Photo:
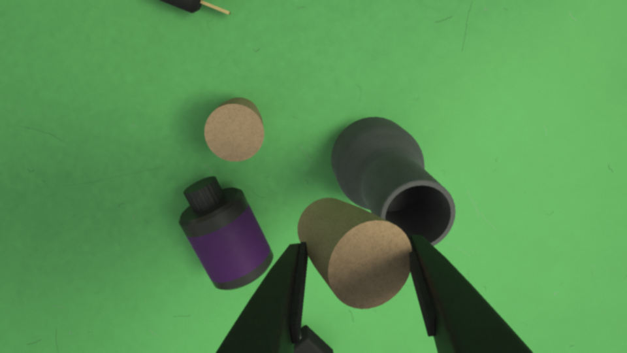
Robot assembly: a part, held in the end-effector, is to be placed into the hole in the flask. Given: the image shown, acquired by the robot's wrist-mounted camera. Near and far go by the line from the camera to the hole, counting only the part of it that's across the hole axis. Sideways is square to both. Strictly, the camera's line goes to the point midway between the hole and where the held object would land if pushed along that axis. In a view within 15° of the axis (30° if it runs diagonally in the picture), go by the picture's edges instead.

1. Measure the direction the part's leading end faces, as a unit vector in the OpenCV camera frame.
[-0.33, -0.20, 0.92]

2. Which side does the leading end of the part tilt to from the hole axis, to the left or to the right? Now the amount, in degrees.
15.3° left

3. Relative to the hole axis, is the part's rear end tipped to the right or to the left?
Right

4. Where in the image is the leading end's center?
(326, 226)

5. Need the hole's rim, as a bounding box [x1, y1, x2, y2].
[385, 185, 450, 247]

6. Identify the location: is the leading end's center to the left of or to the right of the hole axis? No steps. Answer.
Left

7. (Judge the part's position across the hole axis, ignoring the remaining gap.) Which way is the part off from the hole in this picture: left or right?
left

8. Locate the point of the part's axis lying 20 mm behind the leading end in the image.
(346, 244)

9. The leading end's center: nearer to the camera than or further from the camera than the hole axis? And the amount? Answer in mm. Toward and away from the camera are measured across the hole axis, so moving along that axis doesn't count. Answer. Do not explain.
20.1 mm nearer

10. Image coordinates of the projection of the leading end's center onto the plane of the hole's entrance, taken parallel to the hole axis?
(323, 217)

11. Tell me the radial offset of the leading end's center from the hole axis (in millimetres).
40.0
